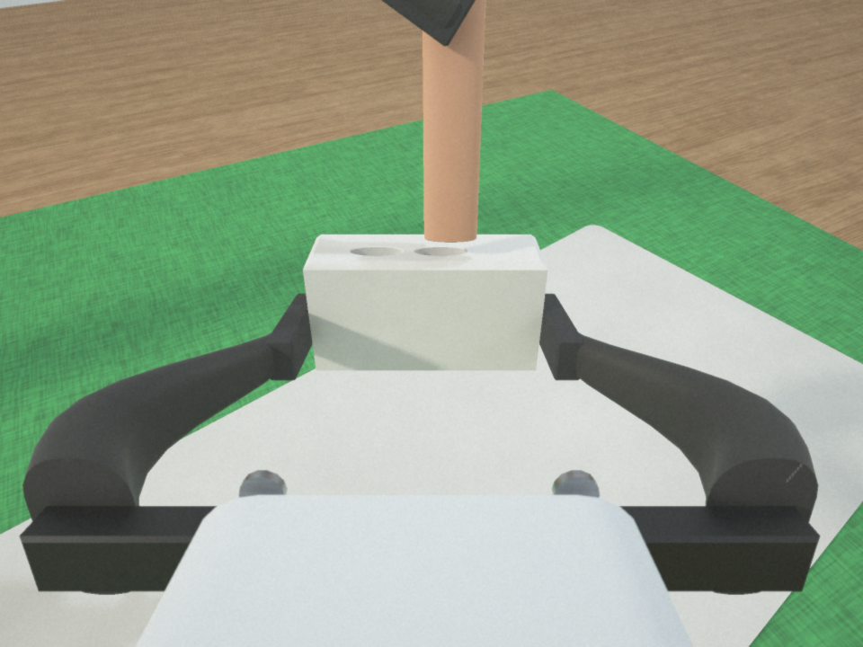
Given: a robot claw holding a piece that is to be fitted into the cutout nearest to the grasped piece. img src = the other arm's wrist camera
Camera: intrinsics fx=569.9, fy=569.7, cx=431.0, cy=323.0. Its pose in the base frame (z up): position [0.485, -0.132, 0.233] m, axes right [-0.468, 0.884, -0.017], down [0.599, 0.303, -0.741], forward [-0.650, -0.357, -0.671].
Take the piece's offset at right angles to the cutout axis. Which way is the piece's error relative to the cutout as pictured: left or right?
Right
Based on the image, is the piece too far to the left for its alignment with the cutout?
No
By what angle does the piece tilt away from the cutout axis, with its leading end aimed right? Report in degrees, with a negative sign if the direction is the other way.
0
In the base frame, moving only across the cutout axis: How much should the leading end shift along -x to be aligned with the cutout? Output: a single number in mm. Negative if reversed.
2.4
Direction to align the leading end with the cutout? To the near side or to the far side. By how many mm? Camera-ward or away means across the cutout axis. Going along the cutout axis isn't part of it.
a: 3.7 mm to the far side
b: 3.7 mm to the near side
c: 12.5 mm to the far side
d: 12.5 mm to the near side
a
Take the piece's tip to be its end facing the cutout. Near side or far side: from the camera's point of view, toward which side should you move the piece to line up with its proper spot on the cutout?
Far side
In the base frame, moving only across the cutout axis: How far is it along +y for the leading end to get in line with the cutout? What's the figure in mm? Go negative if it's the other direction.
-3.5
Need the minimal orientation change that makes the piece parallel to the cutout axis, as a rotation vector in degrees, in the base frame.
[-1, 2, 0]
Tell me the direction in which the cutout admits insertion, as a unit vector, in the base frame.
[0.17, 0.07, -0.98]
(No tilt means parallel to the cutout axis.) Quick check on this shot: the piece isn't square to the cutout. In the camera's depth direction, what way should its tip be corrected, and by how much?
Away from the camera, 3°
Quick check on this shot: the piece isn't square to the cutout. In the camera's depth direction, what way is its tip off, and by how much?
Toward the camera, 3°
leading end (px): [450, 239]
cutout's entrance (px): [440, 250]
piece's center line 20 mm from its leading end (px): [451, 143]
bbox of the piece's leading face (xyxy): [424, 235, 476, 242]
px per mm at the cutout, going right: 4.5
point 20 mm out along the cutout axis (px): [441, 161]
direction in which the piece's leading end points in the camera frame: [0.00, 0.88, 0.48]
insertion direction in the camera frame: [0.00, 0.85, 0.52]
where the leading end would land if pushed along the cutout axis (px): [450, 258]
